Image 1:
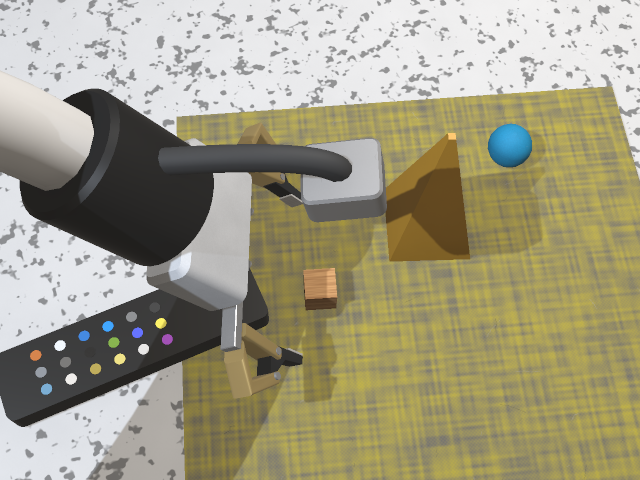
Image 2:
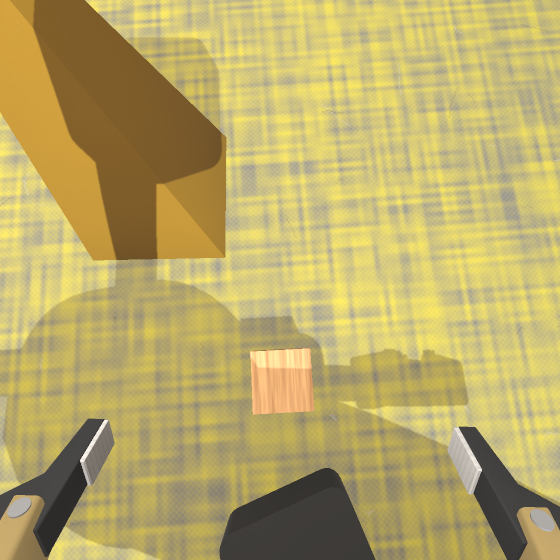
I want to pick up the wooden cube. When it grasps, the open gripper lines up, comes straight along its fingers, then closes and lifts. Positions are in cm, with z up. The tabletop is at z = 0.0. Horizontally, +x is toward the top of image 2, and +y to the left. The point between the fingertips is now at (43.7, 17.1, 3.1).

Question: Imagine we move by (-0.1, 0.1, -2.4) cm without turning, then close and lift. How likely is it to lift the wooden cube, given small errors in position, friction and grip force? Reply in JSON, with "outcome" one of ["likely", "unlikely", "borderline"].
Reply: {"outcome": "borderline"}

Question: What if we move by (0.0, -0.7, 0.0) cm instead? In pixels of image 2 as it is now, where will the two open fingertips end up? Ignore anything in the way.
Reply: (134, 432) and (472, 440)

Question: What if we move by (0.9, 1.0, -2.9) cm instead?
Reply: (123, 389) and (387, 394)

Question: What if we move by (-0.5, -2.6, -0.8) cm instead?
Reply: (201, 442) and (520, 449)

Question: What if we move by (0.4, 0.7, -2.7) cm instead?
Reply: (128, 402) and (398, 408)

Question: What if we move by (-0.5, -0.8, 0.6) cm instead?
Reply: (127, 455) and (488, 463)
